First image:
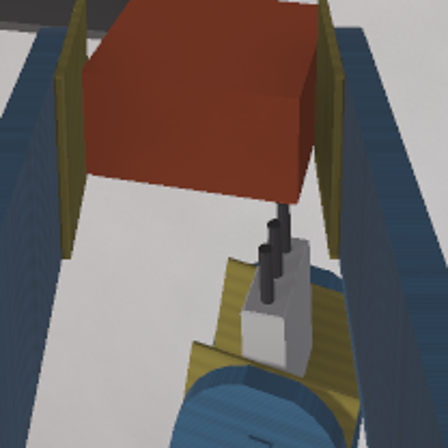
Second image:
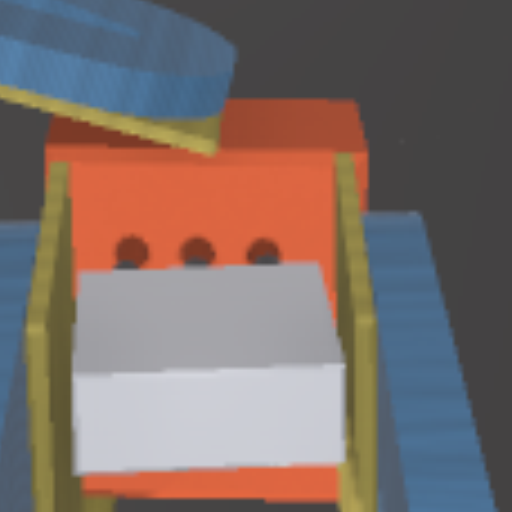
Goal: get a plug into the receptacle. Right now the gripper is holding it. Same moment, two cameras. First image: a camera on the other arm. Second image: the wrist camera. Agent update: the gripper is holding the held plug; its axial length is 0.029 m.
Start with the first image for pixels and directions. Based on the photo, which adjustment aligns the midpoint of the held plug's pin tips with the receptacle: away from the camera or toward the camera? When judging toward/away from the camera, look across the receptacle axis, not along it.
Away

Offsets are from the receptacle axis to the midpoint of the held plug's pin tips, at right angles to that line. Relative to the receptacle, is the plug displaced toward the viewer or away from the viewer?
Toward the viewer

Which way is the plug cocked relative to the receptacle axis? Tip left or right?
Left

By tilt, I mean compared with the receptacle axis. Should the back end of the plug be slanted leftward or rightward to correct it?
It should be slanted leftward.

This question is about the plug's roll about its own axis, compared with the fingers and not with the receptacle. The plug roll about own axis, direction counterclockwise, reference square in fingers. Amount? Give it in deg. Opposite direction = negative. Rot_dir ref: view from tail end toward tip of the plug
0.1

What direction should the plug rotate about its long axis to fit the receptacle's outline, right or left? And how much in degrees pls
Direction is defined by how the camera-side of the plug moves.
Right, 2.9 deg

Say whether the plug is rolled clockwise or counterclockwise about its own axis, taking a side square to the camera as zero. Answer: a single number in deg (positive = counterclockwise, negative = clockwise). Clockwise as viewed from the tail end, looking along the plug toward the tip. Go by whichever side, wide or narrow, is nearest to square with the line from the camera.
15.3
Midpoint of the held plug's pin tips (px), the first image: (274, 223)
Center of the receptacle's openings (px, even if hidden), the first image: (253, 147)
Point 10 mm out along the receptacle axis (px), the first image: (253, 208)
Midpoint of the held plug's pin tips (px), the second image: (196, 270)
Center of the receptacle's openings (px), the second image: (198, 255)
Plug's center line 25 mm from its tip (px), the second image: (208, 397)
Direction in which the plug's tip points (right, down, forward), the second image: [-0.05, -0.08, 1.00]
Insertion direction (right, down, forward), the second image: [-0.02, -0.11, 0.99]
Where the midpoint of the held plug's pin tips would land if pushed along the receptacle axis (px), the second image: (197, 218)
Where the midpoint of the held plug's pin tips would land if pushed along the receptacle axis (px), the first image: (274, 150)
